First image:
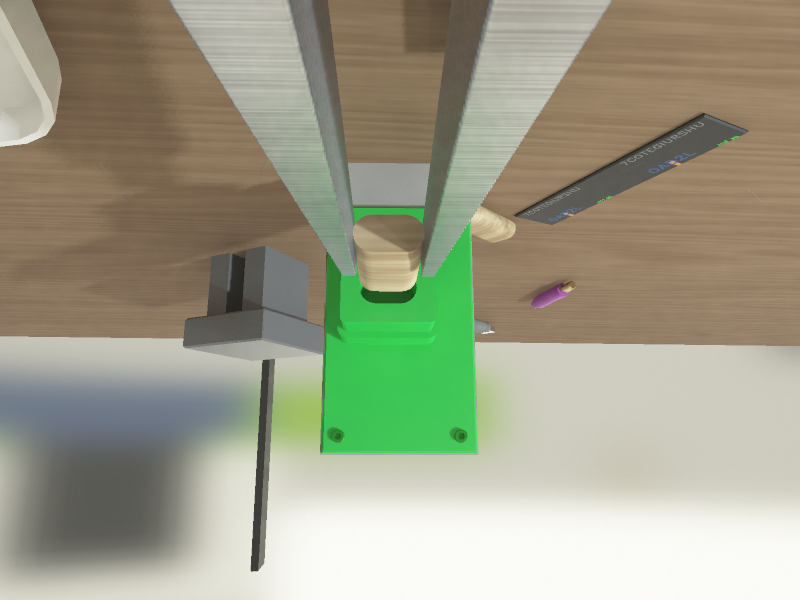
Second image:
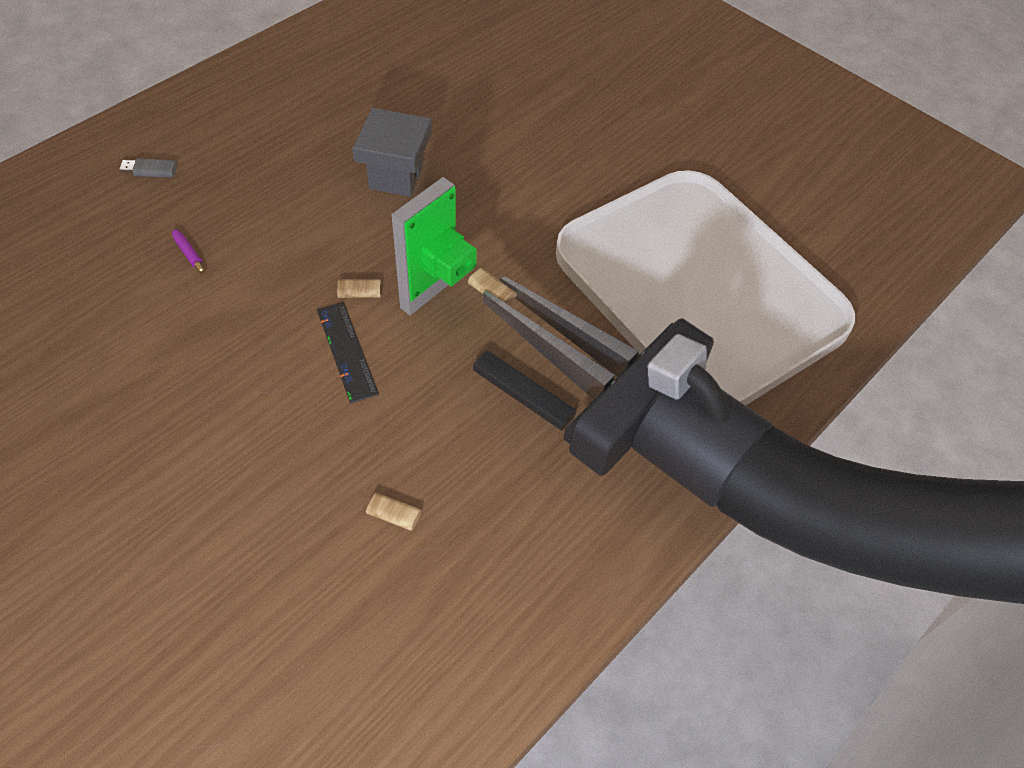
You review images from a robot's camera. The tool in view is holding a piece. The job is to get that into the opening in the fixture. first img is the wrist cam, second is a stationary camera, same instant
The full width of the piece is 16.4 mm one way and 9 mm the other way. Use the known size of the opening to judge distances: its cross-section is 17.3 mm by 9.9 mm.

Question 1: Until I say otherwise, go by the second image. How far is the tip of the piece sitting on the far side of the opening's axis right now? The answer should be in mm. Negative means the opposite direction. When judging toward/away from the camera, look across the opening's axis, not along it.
0
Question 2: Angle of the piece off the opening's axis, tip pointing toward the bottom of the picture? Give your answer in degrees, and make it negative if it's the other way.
0
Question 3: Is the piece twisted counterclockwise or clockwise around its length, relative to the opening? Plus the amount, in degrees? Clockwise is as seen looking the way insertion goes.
0 degrees
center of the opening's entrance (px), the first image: [388, 287]
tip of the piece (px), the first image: [388, 275]
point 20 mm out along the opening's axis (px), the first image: [388, 267]
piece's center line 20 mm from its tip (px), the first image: [388, 253]
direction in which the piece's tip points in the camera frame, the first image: [-0.03, 0.25, 0.97]
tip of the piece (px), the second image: [475, 275]
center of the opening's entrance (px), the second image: [463, 267]
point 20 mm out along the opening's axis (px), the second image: [483, 281]
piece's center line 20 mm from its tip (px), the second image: [495, 290]
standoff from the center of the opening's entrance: 12 mm
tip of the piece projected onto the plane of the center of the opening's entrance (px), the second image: [463, 267]
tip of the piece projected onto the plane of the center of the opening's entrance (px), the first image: [388, 287]
